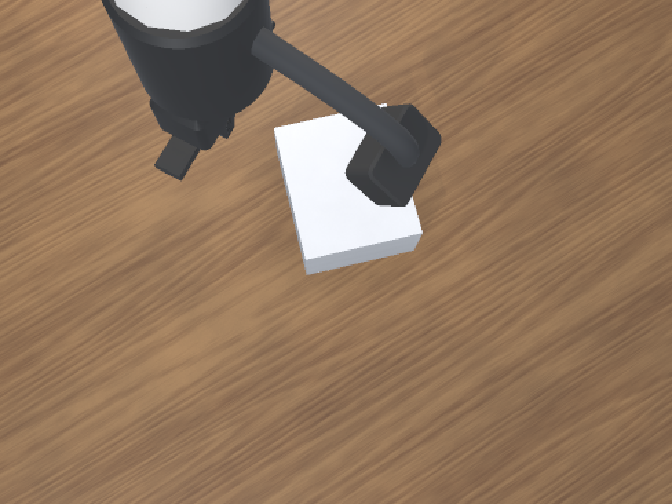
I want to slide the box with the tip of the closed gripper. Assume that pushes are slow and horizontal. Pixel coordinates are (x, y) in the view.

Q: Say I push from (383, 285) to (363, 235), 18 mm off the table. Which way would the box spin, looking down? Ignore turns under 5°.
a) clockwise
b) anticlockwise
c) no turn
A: c
